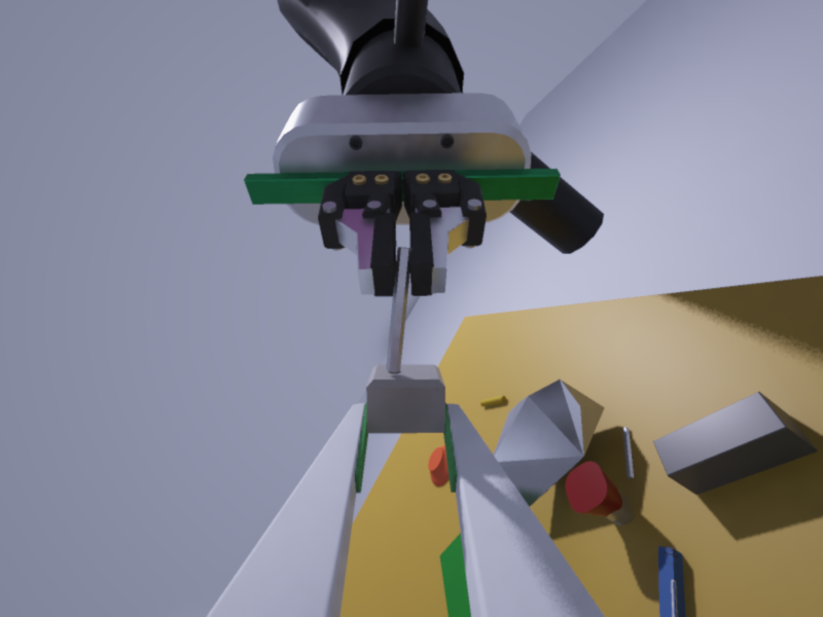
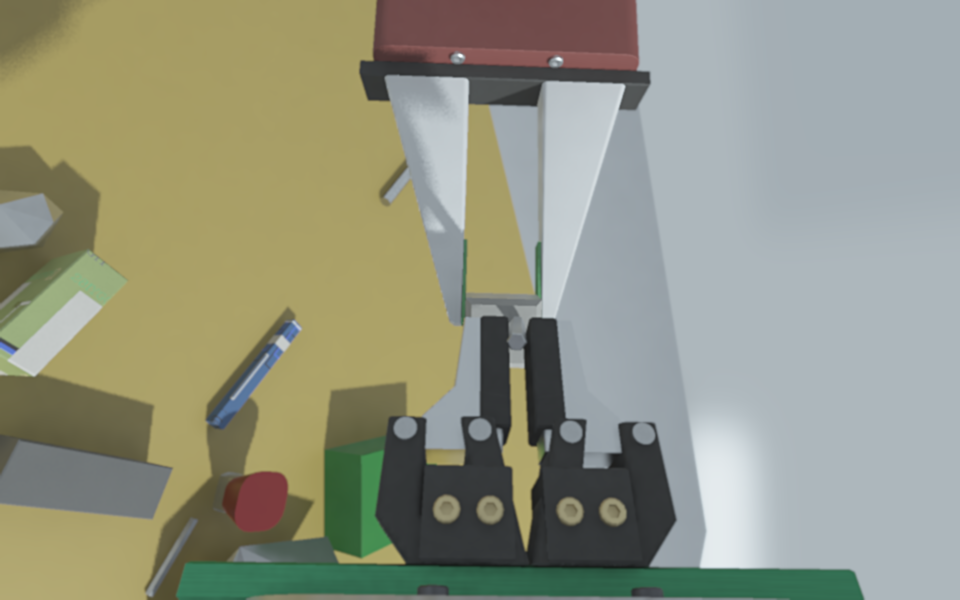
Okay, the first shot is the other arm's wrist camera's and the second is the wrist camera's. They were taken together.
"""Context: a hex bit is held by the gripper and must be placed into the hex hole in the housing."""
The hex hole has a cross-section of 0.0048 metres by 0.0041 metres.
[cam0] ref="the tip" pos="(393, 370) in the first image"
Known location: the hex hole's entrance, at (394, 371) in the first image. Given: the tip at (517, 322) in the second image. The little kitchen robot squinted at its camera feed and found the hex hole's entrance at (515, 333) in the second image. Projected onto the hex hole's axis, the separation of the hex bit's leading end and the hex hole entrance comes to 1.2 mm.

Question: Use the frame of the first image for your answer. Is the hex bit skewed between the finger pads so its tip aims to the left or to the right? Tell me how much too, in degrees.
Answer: left, 7°
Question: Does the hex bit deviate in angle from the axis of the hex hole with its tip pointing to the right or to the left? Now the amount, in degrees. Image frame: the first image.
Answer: left, 6°
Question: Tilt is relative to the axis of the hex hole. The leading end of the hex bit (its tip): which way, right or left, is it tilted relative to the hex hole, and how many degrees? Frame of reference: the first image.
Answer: Left, 6°
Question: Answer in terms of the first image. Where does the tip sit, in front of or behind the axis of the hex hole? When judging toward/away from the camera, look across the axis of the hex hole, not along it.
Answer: in front
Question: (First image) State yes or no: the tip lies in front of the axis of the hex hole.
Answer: yes
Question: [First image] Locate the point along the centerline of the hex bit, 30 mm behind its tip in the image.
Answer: (402, 275)
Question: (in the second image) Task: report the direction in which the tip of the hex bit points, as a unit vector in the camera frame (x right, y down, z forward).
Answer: [0.08, -0.08, 0.99]
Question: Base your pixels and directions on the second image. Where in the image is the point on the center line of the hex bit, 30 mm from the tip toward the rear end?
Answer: (516, 336)
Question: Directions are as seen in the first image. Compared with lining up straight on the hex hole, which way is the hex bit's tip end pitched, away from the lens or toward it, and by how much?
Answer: Away from the lens, 3°
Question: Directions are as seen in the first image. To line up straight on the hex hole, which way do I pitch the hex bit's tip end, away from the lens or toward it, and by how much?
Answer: Toward the lens, 3°
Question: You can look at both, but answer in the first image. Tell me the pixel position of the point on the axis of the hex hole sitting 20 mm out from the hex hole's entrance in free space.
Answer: (394, 310)
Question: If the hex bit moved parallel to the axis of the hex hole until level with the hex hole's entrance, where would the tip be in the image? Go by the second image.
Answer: (517, 322)
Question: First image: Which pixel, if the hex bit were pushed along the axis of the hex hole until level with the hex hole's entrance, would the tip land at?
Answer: (393, 374)
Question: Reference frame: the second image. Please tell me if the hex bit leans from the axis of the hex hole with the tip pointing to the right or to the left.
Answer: right
